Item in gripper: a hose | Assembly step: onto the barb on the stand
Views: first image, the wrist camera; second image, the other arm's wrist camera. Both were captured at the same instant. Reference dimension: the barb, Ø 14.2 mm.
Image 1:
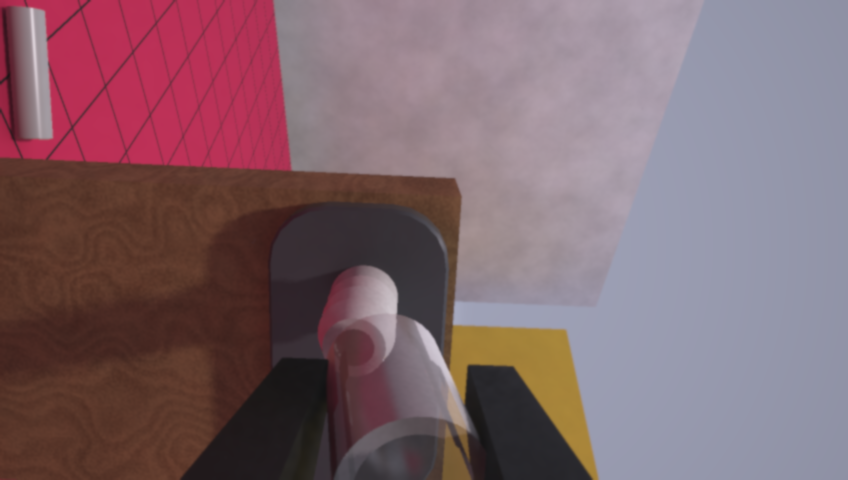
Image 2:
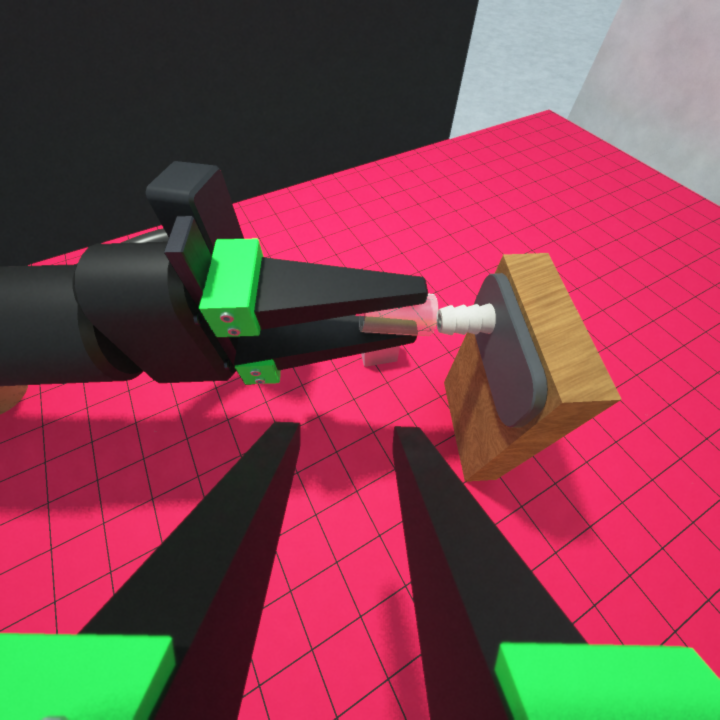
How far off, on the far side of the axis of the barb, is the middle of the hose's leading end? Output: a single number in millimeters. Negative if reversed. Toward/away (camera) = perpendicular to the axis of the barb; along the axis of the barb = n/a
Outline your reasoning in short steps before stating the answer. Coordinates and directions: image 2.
Image 2: leading end at (430, 315), barb at (439, 321)
Image 1: leading end at (383, 366), barb at (354, 347)
Let g be the gap along the axis, d the offset away from image 2's camera, and s the offset downward in image 2
s ≈ -2.8 mm
In image 2 it looks 3.8 mm out along the axis: 0.96 g + 0.26 d = 3.8
In image 1 it looks 5.4 mm across the axis (right is positive): -0.88 d - 0.48 s = 5.4
Solving: g = 5.2 mm, d = -4.6 mm
So: -4.6

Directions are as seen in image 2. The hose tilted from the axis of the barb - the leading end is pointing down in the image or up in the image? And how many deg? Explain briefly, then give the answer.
Leading end at (430, 315)
20 mm back along its center line: (387, 312)
If it were straight, that would be at (386, 317)
The difference has a component of 4.9 px up in the image
At about 2.24 px/mm, that's 4.9 / 2.24 = 2.2 mm
Its tail end leans asin(2.2 / 20) = 6° that way, so its leading end points down in the image
So: down, 6 degrees

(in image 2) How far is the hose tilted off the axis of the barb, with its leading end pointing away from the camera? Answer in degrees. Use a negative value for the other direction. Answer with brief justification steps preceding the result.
If it were straight, the hose would be seen about 76° from end-on
It's seen about 70° from end-on
Its tail end leans 76 - 70 = 6° towards the camera, so its leading end points away from the camera
So: 6

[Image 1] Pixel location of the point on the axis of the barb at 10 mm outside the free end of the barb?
(348, 376)

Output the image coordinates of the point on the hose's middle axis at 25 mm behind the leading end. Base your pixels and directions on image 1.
(405, 455)

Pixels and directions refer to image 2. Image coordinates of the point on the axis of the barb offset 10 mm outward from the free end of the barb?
(418, 321)

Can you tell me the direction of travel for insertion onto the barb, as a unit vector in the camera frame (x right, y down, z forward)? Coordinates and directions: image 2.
[1.00, -0.05, 0.04]

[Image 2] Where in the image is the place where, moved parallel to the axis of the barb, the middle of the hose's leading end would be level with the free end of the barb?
(441, 314)

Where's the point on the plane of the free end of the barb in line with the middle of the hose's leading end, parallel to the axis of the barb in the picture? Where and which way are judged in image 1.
(384, 352)
